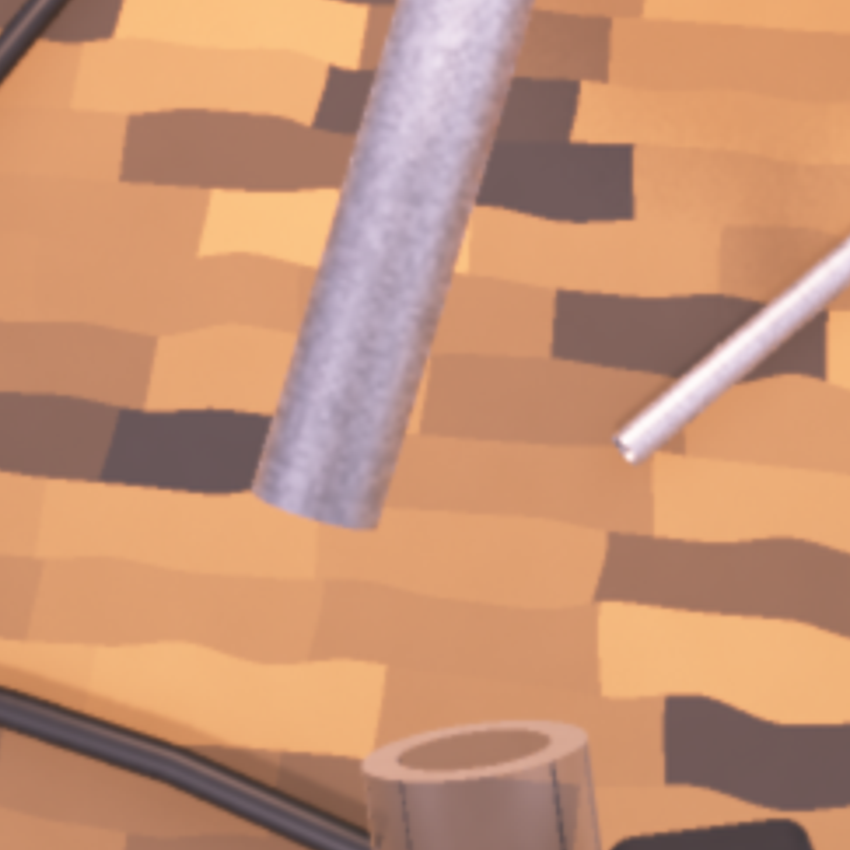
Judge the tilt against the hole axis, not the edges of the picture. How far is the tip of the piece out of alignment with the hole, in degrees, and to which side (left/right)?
24 degrees, left
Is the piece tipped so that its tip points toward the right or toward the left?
Its tip points toward the left.
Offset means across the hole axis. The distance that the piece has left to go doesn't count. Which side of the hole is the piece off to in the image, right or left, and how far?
Left, 5.6 mm
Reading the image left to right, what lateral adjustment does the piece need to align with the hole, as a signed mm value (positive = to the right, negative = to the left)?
+5.6 mm
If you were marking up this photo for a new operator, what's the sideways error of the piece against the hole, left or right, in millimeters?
Left, 5.6 mm
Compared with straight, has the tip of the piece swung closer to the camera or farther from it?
farther
